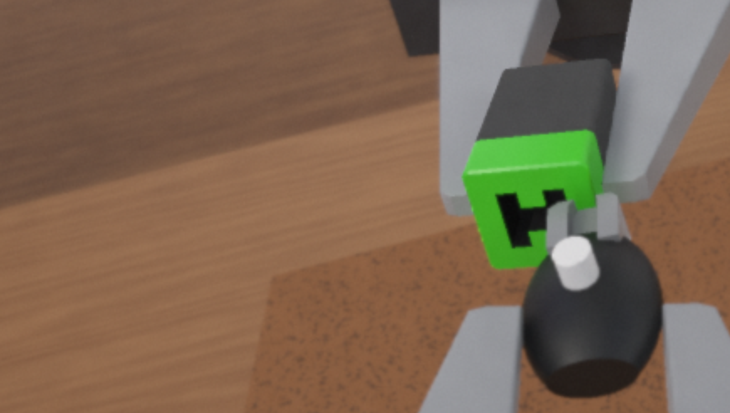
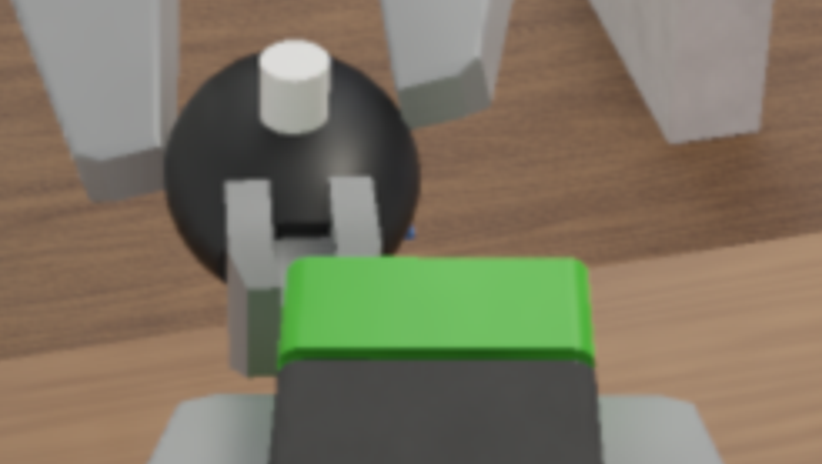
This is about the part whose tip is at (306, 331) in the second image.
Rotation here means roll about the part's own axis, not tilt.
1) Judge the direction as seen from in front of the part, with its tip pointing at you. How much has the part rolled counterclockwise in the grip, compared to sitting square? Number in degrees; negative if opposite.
-14
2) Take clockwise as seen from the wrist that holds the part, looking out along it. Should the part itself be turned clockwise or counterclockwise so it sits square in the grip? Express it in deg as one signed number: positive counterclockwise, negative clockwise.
-14
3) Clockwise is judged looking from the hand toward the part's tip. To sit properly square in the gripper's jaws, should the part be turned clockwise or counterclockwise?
Clockwise
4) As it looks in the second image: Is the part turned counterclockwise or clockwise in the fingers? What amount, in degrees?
Clockwise, 14°
